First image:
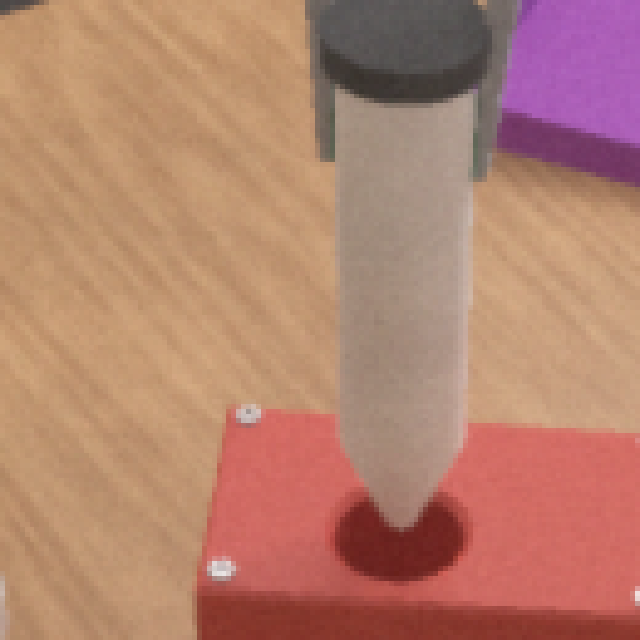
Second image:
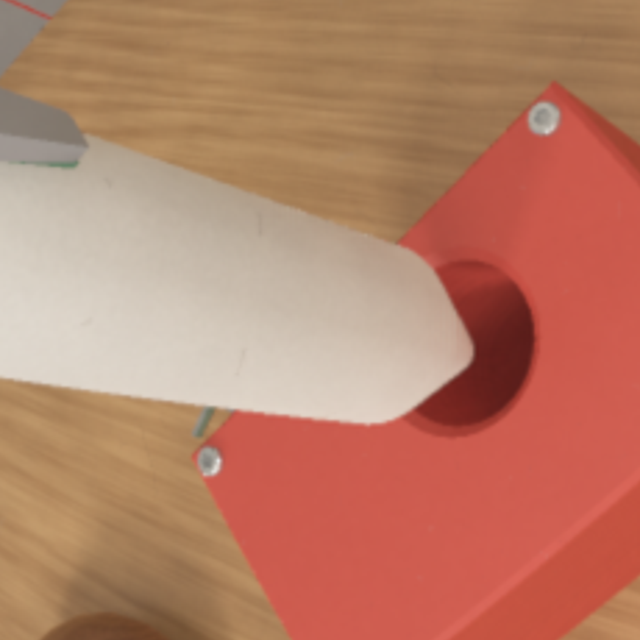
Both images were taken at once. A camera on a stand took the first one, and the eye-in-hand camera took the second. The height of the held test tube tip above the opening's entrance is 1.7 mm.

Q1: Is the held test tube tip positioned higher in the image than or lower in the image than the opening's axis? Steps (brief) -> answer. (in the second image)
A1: Leading end at (455, 351), opening at (453, 341)
Gap along the axis ≈ 1.7 mm
Pushed straight in, it lands at (460, 352)
Its miss has a component of 9.3 px toward the bottom of the picture
Scale that way ≈ 5.81 px/mm
Offset = 9.3 / 5.81 = 1.6 mm
=> Lower
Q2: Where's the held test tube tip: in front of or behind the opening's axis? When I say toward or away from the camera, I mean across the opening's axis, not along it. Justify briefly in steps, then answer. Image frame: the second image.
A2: The second image: leading end at (455, 351), opening at (453, 341)
The first image: leading end at (400, 517), opening at (399, 530)
Let g be the gap along the axis, d the offset away from the second image's camera, and s the offset downward in the second image
s ≈ 1.6 mm
In the second image it looks -0.7 mm out along the axis: 0.53 g + 0.85 d - 0.01 s = -0.7
In the first image it looks 2.9 mm out along the axis: 0.73 g - 0.57 d + 0.37 s = 2.9
Solving: g = 1.7 mm, d = -1.9 mm
=> In front
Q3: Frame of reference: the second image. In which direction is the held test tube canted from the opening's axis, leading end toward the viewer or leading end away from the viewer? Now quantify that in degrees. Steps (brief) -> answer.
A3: If it were straight, the held test tube would be seen about 31° from end-on
It's seen about 31° from end-on
Its back end leans 31 - 31 = 0°
=> 0°
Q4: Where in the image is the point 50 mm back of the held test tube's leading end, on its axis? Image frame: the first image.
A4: (402, 342)
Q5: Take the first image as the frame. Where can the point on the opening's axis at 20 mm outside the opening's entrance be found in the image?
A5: (399, 463)
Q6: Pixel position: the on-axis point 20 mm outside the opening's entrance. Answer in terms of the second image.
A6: (388, 325)
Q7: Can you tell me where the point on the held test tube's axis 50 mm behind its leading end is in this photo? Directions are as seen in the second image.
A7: (263, 307)
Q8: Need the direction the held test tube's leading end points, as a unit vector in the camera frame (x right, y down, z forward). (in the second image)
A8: [0.52, 0.22, 0.83]
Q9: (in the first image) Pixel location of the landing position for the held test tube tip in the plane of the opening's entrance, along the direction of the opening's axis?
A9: (400, 523)
